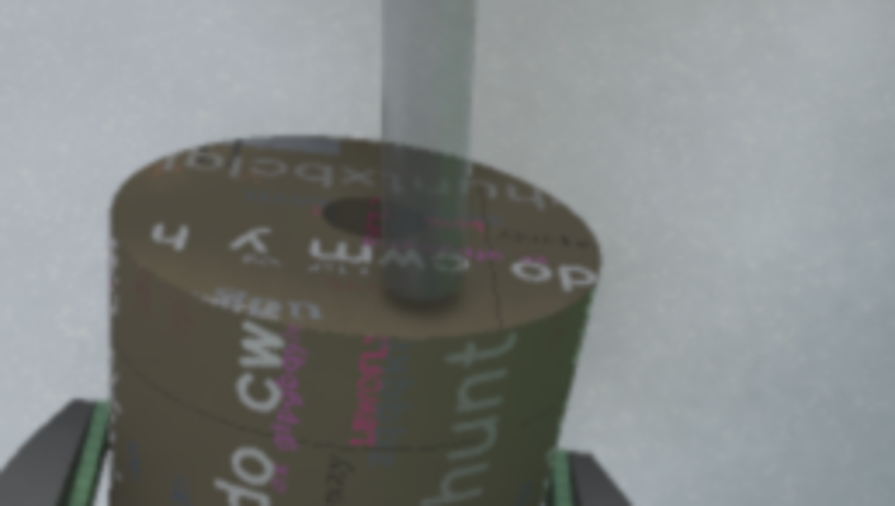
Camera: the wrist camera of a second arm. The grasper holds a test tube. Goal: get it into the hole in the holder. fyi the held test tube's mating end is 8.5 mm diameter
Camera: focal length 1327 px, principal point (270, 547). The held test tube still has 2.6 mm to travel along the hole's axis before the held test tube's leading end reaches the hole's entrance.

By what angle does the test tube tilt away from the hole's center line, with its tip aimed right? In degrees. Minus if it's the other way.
7
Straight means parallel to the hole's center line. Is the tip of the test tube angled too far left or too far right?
Too far right
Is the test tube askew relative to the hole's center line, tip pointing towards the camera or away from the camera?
Away
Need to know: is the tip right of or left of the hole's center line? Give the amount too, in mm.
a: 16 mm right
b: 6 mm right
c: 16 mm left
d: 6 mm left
b
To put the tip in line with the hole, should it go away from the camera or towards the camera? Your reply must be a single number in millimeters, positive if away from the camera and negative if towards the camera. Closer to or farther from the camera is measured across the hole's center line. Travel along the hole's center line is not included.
22
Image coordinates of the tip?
(422, 282)
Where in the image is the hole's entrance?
(374, 217)
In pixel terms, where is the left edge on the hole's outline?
(321, 210)
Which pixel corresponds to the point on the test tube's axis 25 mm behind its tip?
(428, 32)
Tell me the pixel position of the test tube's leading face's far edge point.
(424, 265)
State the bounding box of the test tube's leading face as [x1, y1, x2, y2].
[385, 265, 459, 300]
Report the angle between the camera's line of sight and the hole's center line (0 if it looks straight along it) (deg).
68°
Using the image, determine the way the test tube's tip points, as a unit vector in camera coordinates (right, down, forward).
[0.05, 0.77, 0.63]
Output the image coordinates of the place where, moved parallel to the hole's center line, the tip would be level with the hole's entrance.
(418, 305)
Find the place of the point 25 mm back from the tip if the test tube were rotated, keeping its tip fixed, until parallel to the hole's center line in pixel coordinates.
(462, 29)
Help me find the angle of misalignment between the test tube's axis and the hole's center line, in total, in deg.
8°
